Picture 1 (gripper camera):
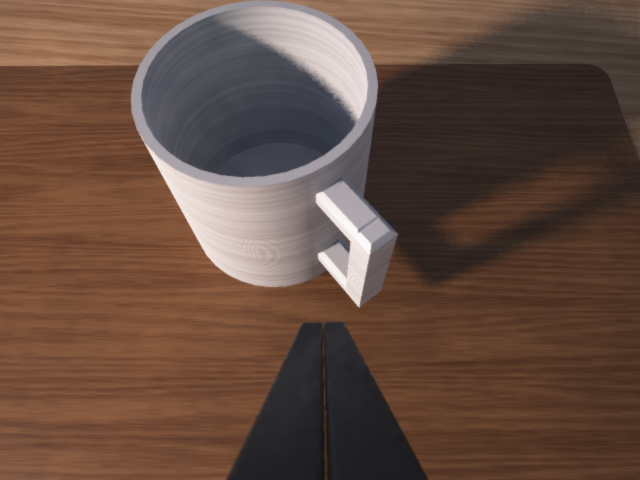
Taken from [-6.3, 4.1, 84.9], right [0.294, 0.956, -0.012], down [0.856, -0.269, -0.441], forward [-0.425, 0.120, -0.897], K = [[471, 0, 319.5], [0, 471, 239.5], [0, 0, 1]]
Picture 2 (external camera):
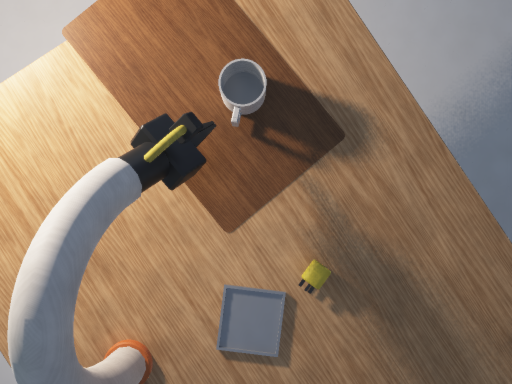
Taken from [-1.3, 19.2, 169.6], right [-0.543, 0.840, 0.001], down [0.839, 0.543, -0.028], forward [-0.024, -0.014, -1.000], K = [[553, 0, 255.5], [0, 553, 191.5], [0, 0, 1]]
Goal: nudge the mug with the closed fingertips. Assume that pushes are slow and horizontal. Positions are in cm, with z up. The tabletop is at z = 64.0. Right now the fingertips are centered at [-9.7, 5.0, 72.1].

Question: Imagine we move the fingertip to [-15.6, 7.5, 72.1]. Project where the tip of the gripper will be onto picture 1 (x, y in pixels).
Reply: [341, 144]

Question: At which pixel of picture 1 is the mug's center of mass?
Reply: [278, 176]

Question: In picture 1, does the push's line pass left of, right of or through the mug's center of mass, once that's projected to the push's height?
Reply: Right of it

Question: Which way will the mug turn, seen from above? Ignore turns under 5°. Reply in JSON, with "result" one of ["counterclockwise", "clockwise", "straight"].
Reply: {"result": "counterclockwise"}

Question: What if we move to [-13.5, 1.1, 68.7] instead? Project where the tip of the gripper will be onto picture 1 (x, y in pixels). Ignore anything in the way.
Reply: [189, 289]

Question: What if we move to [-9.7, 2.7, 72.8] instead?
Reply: [235, 349]

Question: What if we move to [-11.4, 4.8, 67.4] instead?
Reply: [305, 324]

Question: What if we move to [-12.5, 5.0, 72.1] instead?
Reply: [295, 242]

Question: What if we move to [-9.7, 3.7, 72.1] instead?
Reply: [277, 344]

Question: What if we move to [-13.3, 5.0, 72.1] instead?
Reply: [288, 221]

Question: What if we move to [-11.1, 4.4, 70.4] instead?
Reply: [292, 309]
